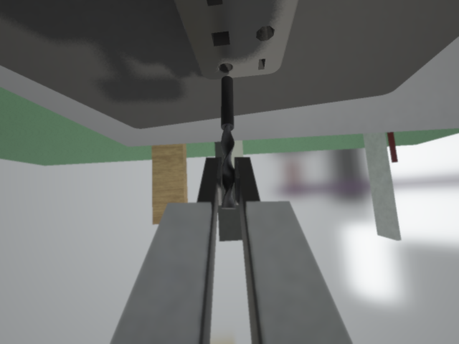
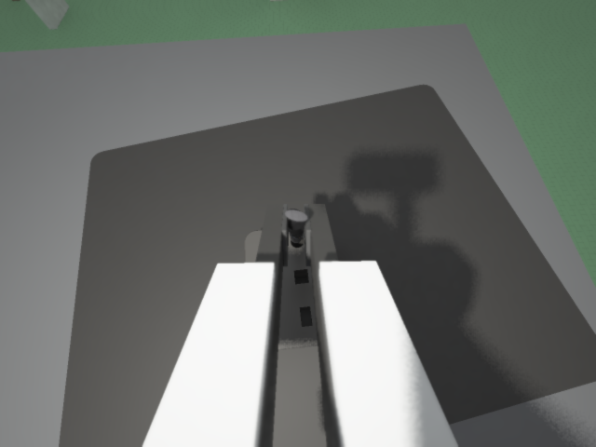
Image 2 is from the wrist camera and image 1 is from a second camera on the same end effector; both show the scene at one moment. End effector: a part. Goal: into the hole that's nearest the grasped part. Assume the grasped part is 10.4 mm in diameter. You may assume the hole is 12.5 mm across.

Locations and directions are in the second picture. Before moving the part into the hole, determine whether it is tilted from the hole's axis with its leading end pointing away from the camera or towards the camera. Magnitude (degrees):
Away, 15.8 degrees

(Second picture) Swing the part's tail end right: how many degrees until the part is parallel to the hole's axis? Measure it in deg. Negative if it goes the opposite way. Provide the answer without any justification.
-0.7

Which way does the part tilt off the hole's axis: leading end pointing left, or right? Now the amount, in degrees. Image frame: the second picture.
Left, 0.7 degrees
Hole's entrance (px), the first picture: [225, 68]
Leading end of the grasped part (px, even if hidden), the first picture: [227, 79]
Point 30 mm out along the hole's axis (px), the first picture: [227, 100]
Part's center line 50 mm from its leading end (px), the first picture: [227, 127]
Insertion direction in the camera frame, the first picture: [-0.05, -0.99, 0.12]
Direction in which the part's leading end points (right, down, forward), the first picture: [-0.01, -0.92, 0.38]
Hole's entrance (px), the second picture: [297, 241]
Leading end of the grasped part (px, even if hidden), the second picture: [296, 237]
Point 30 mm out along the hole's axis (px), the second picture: [295, 229]
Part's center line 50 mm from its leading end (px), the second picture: [296, 231]
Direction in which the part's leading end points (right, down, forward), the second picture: [-0.01, 0.14, 0.99]
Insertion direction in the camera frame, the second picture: [0.04, 0.40, 0.92]
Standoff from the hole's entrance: 11.3 mm
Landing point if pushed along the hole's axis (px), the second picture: [296, 241]
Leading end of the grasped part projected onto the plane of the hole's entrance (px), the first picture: [226, 68]

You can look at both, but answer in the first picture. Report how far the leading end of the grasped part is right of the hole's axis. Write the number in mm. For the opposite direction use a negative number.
0.5

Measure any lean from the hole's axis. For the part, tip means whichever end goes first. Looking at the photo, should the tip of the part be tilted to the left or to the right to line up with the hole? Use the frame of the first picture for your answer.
To the left.

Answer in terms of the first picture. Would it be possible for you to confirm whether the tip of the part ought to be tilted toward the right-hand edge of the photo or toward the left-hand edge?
It ought to be tilted toward the left-hand edge.
